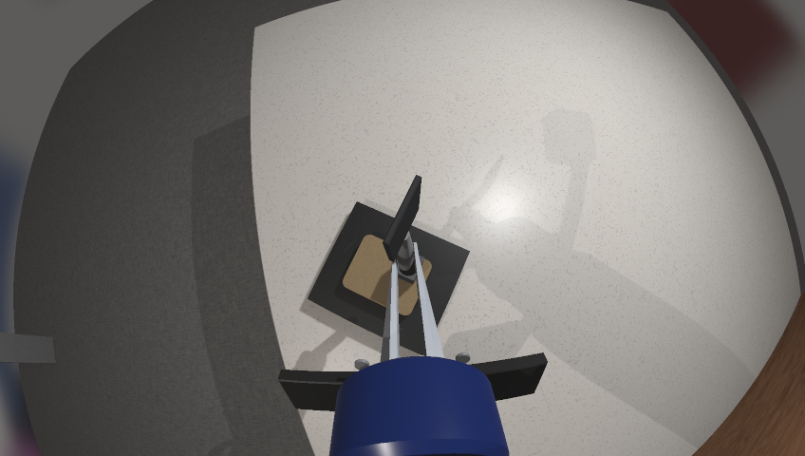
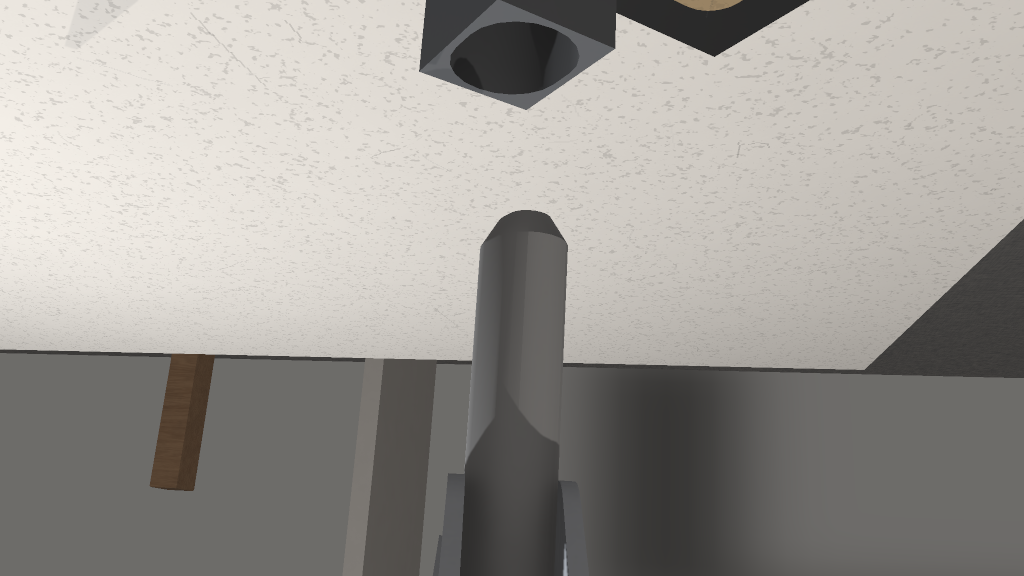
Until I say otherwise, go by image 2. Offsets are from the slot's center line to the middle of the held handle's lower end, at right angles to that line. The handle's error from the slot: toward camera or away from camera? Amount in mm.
Toward camera, 2 mm.
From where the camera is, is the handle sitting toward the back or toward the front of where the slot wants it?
front
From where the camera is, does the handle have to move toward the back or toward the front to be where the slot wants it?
back
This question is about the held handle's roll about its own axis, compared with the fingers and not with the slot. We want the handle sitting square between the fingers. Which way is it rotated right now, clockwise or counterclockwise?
Right now it's rotated clockwise, by 28°.
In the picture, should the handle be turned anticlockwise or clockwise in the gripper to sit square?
anticlockwise
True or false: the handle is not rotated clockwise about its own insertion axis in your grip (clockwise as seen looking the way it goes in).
False
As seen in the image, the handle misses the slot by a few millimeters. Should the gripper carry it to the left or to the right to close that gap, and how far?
To the left, 3 mm
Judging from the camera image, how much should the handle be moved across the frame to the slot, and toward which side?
3 mm toward the left
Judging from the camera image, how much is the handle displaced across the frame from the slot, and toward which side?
3 mm toward the right
